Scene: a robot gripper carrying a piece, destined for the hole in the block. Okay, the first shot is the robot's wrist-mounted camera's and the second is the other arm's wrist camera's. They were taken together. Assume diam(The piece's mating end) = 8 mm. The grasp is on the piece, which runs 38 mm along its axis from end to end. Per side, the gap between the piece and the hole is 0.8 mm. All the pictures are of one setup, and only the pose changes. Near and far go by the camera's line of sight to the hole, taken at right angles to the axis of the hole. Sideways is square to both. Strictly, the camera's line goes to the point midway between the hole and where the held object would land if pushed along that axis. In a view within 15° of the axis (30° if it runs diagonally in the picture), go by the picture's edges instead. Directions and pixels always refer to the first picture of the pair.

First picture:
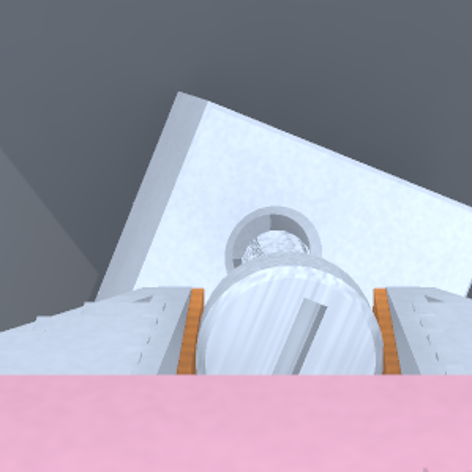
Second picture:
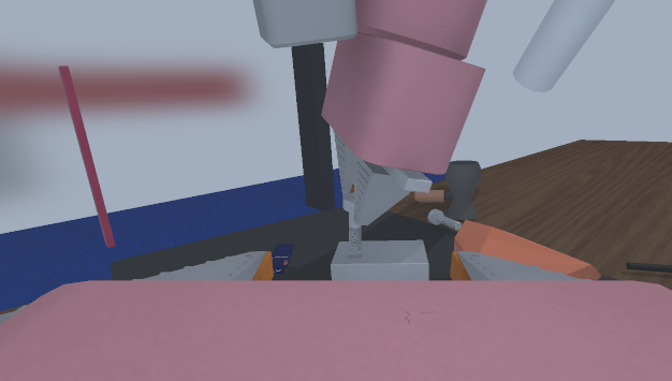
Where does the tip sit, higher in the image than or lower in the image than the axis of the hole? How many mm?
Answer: 0.0 mm
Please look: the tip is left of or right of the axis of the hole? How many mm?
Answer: Left, 0.7 mm
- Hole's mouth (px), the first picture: (274, 255)
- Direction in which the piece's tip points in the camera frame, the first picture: [-0.04, -0.12, 0.99]

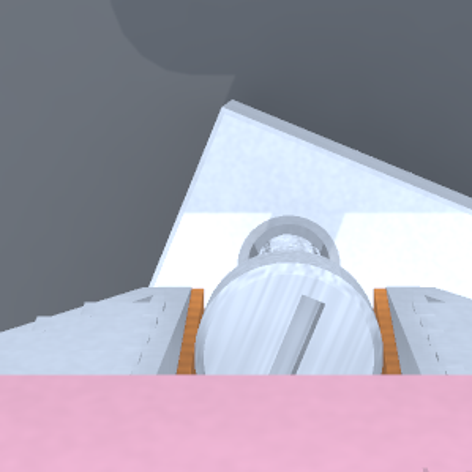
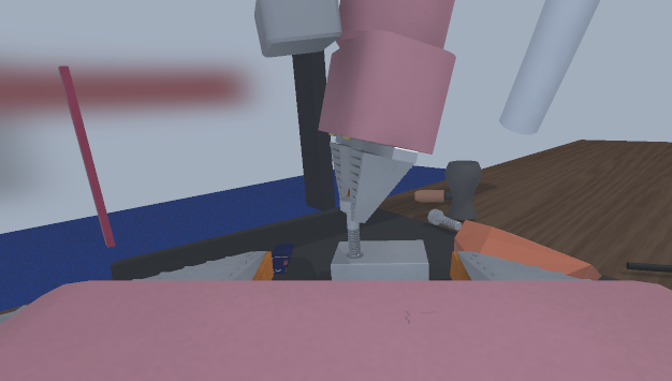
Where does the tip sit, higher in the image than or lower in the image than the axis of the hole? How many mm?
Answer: 0.0 mm
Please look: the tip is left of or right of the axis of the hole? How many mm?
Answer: 0.0 mm
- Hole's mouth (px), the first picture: (288, 266)
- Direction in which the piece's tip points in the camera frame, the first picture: [0.00, -0.10, 1.00]

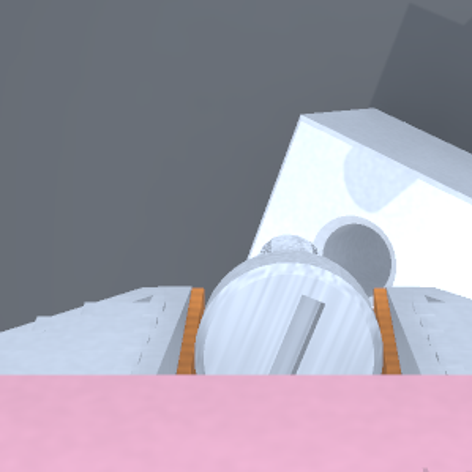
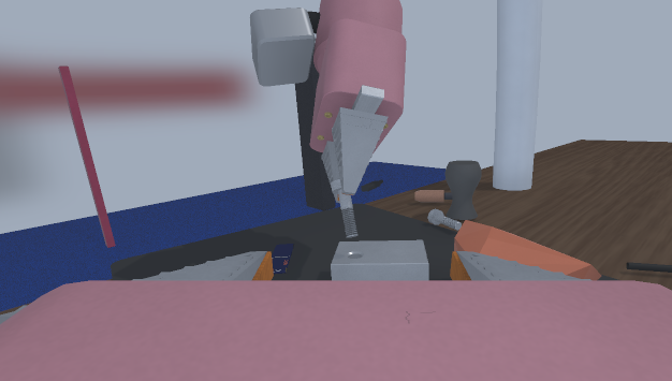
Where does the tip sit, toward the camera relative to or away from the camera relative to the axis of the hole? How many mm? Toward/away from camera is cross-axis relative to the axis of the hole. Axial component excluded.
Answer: Away, 1.0 mm
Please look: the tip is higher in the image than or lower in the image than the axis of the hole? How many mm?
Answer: Higher, 2.1 mm
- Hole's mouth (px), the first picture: (352, 262)
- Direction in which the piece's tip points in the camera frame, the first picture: [0.00, -0.10, 1.00]

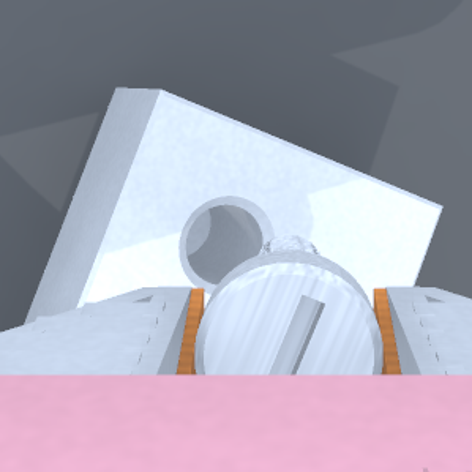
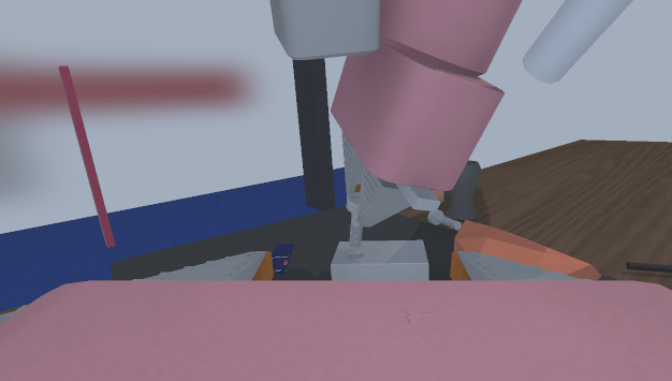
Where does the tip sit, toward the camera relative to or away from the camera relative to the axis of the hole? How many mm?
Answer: Away, 6.0 mm
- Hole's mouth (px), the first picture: (227, 246)
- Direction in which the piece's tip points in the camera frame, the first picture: [0.00, -0.10, 1.00]
